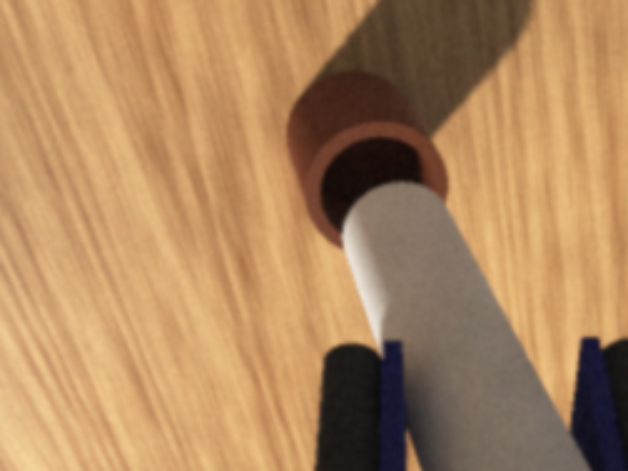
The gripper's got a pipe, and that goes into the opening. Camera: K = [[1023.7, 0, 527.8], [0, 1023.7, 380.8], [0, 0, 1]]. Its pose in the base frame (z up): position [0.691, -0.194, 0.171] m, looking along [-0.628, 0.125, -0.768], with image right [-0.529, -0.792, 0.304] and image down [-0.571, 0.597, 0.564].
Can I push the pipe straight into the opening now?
Yes. It's lined up and straight, so push it straight in.
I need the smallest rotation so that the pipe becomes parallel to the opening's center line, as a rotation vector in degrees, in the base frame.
[0, 0, 0]
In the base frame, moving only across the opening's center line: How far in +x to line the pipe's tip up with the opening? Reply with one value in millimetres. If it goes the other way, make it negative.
-0.5
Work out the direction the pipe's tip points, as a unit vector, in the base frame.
[0.00, -0.01, -1.00]
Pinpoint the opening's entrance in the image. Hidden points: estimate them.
(378, 191)
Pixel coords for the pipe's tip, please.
(398, 234)
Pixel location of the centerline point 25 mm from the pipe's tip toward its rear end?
(437, 322)
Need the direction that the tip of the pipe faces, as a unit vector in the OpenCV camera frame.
[-0.30, -0.57, 0.77]
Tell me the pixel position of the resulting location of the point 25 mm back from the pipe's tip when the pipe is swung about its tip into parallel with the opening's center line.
(438, 321)
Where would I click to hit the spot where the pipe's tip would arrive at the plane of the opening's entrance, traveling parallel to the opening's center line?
(377, 188)
